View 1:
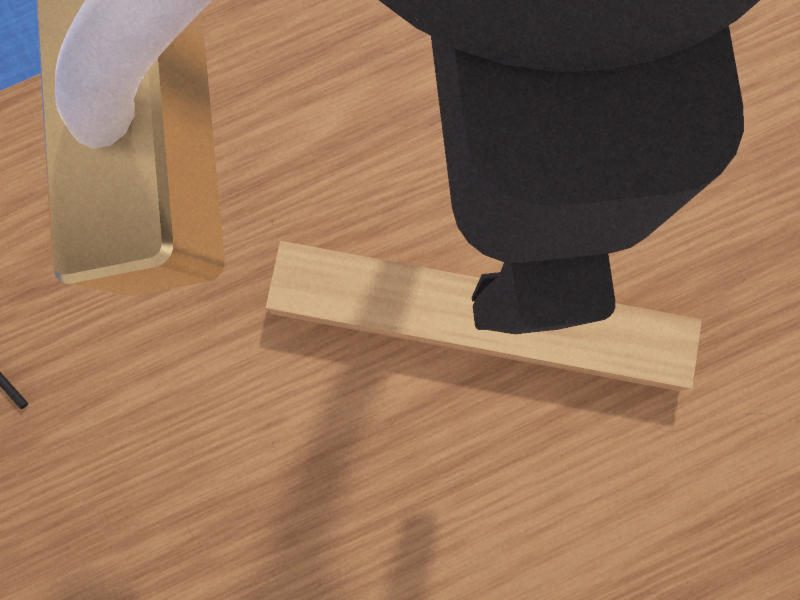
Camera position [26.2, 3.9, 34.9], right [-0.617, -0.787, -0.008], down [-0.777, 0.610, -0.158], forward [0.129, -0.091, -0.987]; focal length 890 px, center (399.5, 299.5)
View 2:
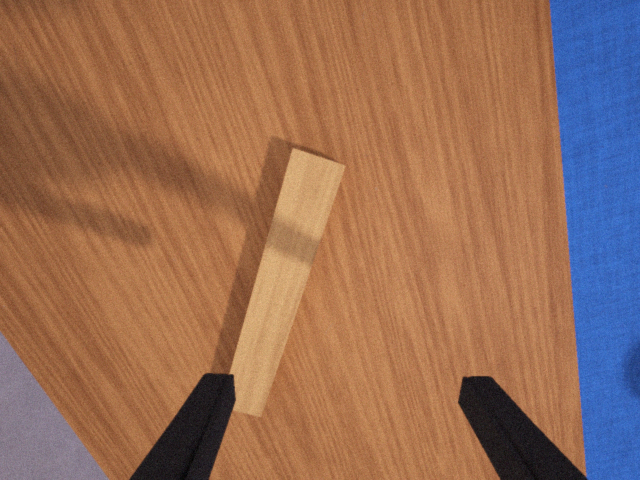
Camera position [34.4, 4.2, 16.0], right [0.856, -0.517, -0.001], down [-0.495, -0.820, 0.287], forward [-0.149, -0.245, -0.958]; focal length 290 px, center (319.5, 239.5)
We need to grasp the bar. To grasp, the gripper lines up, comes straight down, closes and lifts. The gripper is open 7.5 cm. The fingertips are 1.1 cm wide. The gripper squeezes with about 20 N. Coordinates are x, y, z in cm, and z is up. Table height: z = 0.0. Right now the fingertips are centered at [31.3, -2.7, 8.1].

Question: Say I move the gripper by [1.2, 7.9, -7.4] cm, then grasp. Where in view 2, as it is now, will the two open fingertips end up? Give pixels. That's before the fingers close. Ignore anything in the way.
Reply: [204, 154] and [352, 156]

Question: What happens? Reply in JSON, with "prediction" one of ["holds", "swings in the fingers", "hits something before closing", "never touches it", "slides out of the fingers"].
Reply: {"prediction": "holds"}
